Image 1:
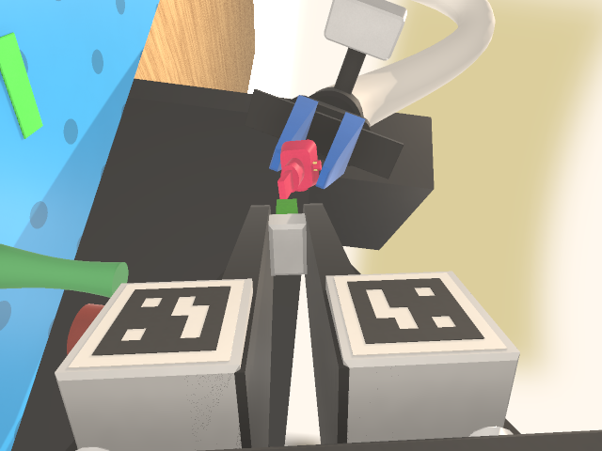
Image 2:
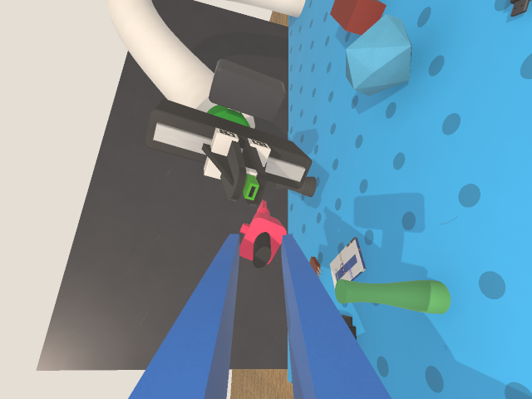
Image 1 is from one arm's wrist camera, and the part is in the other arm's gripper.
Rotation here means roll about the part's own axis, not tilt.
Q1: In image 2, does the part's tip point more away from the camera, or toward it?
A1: Away
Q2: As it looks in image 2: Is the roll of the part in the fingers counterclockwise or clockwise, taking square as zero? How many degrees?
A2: Clockwise, 25°
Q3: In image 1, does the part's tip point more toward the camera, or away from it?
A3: Toward
